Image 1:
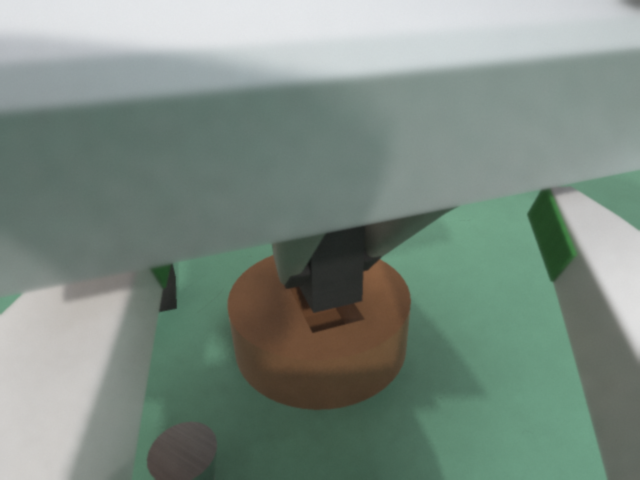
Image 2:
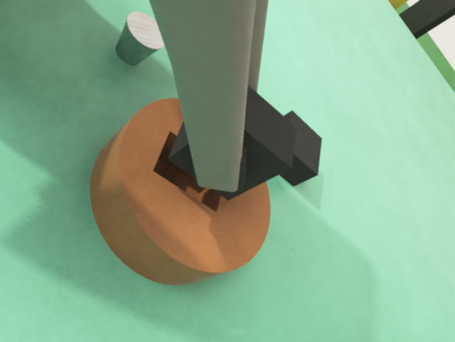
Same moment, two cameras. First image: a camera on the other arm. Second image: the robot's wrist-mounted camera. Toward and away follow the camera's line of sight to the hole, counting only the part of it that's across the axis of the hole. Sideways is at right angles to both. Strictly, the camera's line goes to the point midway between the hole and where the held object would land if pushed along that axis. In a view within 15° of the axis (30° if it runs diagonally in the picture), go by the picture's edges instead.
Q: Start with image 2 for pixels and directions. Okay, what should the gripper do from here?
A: It's lined up and straight, so slide it straight in.
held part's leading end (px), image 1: x=324, y=285
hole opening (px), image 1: x=325, y=302
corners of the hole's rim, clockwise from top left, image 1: x=289, y=286, x=335, y=275, x=365, y=319, x=312, y=333
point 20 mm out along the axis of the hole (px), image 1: x=323, y=262
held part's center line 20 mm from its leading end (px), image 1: x=323, y=243
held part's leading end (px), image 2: x=205, y=161
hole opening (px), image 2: x=193, y=171
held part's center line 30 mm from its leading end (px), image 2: x=257, y=127
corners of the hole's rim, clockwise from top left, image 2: x=169, y=130, x=227, y=172, x=216, y=212, x=152, y=170
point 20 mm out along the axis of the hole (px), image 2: x=223, y=151
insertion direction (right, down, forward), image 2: [-0.64, 0.38, 0.66]
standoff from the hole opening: 9 mm
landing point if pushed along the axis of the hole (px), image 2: x=191, y=170
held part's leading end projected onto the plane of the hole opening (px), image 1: x=325, y=303
